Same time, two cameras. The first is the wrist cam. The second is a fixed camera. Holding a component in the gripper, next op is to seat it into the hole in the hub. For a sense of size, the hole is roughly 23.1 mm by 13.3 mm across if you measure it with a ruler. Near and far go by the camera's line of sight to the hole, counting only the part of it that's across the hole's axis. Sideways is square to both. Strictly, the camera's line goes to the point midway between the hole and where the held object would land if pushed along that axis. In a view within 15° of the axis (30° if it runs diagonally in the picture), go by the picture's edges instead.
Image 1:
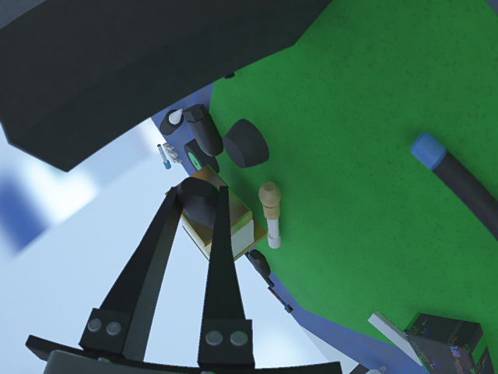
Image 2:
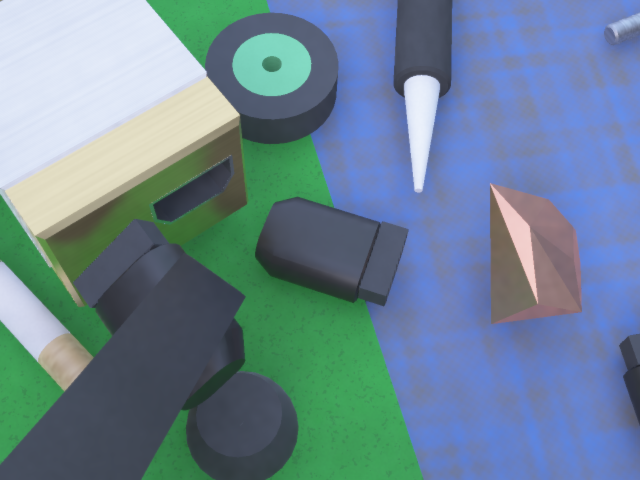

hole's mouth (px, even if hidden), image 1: [195, 192]
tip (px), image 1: [205, 217]
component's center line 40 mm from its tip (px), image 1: [196, 187]
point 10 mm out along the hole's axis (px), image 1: [193, 186]
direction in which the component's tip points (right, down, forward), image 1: [0.00, 0.53, 0.85]
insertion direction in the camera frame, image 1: [0.03, 0.51, 0.86]
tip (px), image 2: [119, 252]
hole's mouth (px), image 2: [194, 193]
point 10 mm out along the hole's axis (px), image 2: [215, 221]
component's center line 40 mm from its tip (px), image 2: [211, 381]
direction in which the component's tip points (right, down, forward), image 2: [-0.60, -0.73, 0.31]
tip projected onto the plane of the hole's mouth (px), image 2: [104, 232]
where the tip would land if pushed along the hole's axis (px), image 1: [207, 221]
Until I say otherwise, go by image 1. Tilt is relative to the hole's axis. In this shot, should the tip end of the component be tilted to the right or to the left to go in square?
It should be tilted to the right.
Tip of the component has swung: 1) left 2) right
1
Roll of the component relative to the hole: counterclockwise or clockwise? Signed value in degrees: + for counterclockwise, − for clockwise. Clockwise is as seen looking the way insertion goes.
+31.2
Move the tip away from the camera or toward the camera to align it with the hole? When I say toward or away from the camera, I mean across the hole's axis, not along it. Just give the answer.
away
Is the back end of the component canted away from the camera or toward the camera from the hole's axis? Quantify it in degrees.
away, 0.7 deg
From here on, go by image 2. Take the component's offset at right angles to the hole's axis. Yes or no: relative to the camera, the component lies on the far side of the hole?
No
